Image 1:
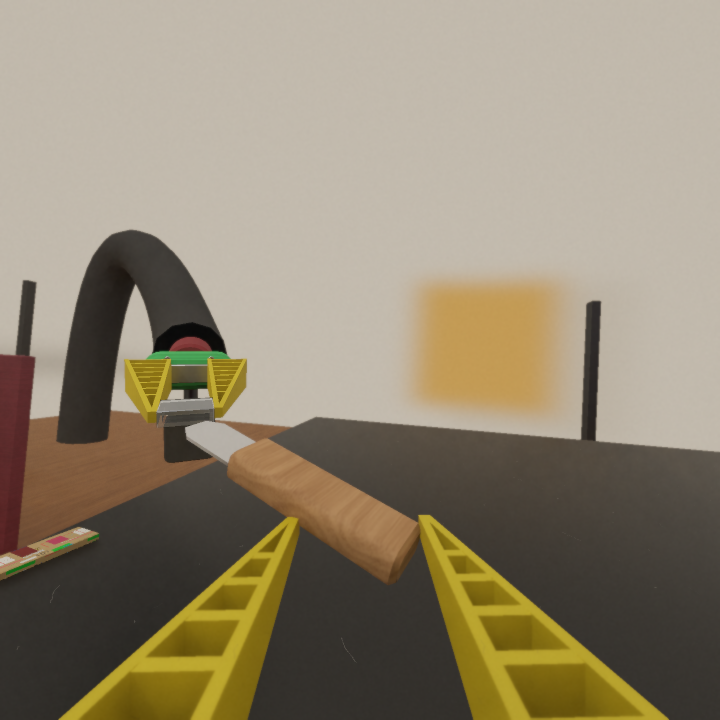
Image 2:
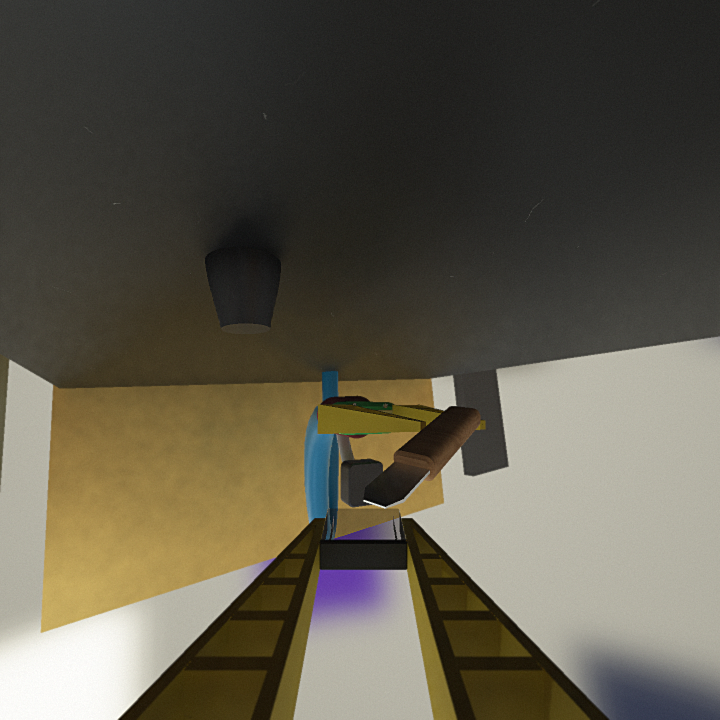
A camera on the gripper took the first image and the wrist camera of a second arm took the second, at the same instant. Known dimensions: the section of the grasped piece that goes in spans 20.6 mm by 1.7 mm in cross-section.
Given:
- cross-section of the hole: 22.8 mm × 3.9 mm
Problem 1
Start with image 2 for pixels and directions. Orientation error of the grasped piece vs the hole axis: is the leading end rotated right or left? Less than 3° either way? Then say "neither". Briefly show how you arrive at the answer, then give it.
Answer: Leading end at (374, 504)
50 mm back along its center line: (423, 455)
If it were straight, that would be at (371, 467)
The difference has a component of 50.6 px right
At about 1.76 px/mm, that's 50.6 / 1.76 = 28.8 mm
Its back end leans asin(28.8 / 50) = 35° that way, so its leading end points left
=> Left

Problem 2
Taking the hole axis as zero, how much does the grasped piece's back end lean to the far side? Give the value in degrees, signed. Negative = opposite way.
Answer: -12

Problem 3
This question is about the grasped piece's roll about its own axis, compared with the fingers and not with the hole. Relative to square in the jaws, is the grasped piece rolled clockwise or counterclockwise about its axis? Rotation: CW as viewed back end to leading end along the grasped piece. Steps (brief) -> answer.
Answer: Across its leading end, its midline runs from (363, 500) to (385, 507)
Square in the fingers, that would run from (363, 496) to (384, 512)
So it's rolled about 23° clockwise
=> Clockwise

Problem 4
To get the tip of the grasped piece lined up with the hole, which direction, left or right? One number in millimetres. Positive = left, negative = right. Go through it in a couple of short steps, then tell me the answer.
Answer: Leading end at (374, 504), hole at (363, 519)
Gap along the axis ≈ 17.8 mm
Pushed straight in, it lands at (375, 523)
Its miss has a component of 11.9 px right
Scale that way ≈ 2.58 px/mm
Offset = 11.9 / 2.58 = 4.6 mm
=> 4.6

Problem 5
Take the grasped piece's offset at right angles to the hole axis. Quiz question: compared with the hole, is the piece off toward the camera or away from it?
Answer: Away from it

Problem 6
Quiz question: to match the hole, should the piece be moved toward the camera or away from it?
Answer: Toward it

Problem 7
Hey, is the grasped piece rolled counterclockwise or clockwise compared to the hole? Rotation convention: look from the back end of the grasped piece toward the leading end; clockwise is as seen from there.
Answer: Clockwise
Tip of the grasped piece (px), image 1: (196, 424)
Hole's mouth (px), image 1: (186, 418)
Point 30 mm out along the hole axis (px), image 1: (184, 437)
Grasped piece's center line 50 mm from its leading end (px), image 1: (268, 469)
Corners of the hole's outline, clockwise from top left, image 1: (161, 416), (209, 412), (209, 419), (161, 423)
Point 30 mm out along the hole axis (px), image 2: (363, 489)
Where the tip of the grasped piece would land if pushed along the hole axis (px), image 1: (196, 414)

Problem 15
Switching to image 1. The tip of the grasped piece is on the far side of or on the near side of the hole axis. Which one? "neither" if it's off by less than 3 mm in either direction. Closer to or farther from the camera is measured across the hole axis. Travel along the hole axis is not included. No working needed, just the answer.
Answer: neither

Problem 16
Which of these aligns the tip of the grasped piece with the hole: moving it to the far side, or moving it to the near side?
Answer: Far side
